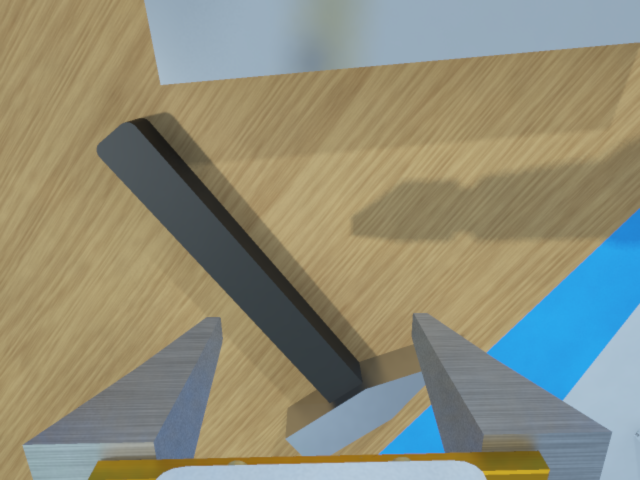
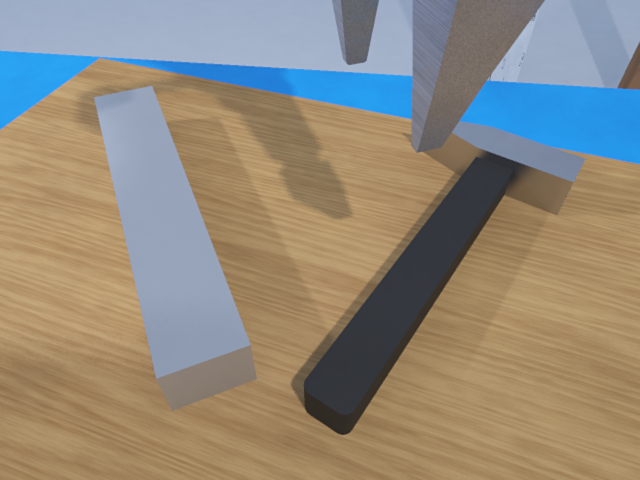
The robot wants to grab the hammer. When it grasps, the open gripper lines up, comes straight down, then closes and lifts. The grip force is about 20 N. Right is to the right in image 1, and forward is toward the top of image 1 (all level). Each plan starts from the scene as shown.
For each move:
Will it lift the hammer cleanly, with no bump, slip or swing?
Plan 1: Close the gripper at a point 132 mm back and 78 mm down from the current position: No.
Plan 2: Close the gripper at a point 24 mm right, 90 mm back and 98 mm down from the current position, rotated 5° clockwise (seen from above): No.
